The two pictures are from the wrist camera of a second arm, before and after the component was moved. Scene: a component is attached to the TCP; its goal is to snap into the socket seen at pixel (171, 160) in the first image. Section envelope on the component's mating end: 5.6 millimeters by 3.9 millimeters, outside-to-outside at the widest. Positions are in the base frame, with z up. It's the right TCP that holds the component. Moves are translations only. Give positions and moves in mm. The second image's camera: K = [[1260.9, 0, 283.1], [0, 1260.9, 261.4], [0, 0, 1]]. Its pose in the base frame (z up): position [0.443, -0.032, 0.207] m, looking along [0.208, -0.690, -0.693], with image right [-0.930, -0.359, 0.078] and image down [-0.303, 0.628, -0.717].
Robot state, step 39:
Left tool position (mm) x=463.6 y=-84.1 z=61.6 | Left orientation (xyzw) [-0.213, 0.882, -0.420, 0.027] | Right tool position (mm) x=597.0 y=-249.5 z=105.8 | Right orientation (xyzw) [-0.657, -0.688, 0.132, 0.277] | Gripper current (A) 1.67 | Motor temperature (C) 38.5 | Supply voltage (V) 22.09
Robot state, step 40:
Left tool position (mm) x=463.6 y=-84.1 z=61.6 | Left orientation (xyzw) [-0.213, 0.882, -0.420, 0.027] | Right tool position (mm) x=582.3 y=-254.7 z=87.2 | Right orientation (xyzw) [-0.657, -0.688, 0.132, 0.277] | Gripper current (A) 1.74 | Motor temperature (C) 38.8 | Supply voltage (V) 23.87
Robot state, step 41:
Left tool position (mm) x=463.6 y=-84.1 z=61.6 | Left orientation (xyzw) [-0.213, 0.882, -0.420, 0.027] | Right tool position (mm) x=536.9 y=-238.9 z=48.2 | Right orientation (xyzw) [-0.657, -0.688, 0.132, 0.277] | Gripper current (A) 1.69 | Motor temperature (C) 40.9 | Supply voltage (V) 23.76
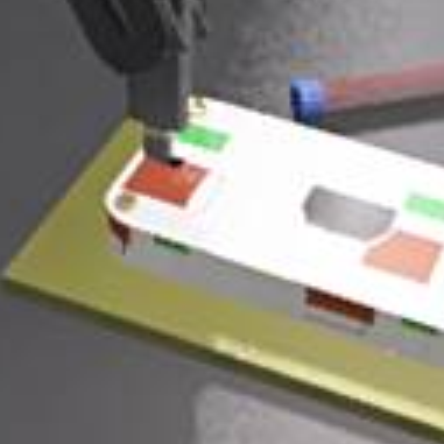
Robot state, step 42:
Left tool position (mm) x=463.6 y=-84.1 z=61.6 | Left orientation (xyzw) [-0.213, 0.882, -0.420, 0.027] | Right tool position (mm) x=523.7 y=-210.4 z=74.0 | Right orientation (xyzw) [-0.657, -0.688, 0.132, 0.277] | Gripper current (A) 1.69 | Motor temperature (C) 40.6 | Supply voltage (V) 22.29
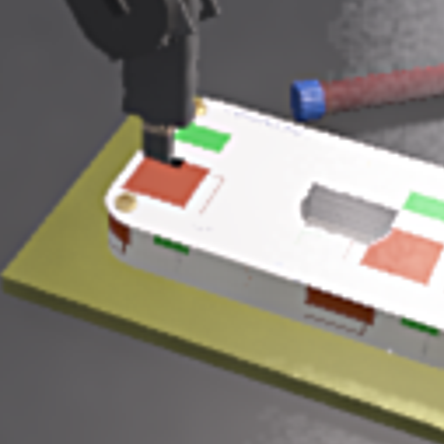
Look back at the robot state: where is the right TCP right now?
x=523.7 y=-210.4 z=74.0
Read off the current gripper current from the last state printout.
1.69 A
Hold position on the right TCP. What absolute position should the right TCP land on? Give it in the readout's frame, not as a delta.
x=523.7 y=-210.4 z=74.0
